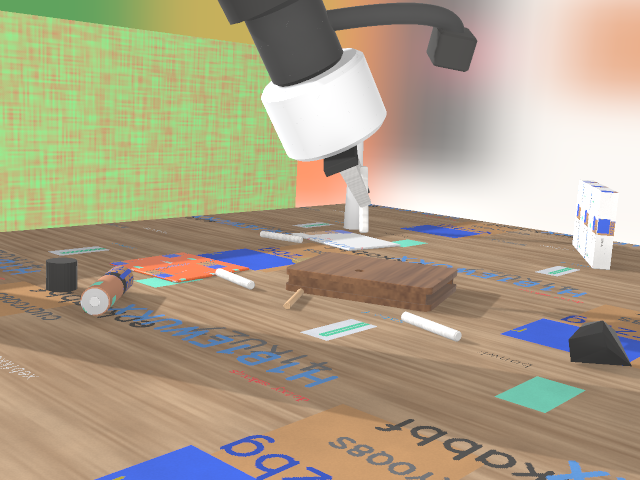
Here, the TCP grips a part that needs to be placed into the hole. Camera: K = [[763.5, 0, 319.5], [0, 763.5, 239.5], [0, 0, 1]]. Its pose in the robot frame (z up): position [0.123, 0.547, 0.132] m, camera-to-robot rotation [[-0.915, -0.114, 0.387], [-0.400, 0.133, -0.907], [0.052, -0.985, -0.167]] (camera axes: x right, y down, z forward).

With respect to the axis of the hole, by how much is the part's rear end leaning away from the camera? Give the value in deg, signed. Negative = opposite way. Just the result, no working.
18

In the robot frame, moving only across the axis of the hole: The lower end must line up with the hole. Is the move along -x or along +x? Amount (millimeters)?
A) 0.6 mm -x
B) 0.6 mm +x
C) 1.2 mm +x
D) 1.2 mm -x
C

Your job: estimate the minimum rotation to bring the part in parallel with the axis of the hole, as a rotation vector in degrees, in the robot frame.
[-15, -9, 0]

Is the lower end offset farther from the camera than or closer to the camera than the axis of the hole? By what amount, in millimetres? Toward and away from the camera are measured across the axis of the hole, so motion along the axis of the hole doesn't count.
Unclear from this view: somewhere between 2.0 mm closer and 13.0 mm farther. I'd look again from closer, or from another side.

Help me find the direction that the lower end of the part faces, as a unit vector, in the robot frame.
[-0.16, 0.26, -0.95]

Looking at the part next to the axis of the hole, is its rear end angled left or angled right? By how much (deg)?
left, 3°

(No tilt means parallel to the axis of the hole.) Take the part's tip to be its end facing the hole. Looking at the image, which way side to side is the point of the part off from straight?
Right
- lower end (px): [363, 232]
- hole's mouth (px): [359, 270]
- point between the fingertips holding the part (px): [365, 199]
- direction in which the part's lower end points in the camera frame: [-0.01, 0.99, -0.14]

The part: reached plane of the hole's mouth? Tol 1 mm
no
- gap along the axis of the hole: 28.7 mm
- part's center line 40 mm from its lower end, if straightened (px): [367, 177]
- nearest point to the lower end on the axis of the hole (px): [361, 232]
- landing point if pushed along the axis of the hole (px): [361, 270]
